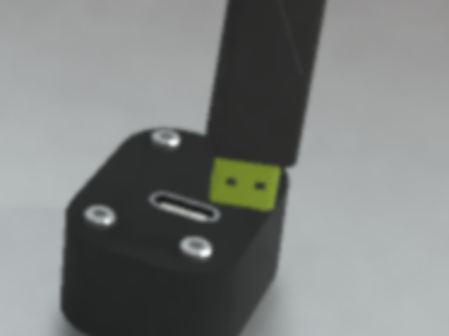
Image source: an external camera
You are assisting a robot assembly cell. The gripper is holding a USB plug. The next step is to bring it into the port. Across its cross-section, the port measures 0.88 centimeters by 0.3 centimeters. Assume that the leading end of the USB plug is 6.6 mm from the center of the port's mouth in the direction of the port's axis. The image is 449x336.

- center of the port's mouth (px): x=184, y=206
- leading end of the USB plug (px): x=240, y=203
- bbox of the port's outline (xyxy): [153, 194, 215, 219]
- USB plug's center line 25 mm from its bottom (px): x=272, y=22
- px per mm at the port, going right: 7.5

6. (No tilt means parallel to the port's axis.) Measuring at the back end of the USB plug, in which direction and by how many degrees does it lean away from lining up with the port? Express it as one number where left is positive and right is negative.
-3°

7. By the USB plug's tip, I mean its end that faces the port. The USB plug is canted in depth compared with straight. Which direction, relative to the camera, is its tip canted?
Toward the camera

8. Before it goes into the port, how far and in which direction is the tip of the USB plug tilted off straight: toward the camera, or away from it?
10° toward the camera

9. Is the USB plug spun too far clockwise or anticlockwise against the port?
anticlockwise

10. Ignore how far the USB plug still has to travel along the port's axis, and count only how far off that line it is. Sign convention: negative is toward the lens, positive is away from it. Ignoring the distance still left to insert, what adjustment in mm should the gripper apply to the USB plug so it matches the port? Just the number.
7.4
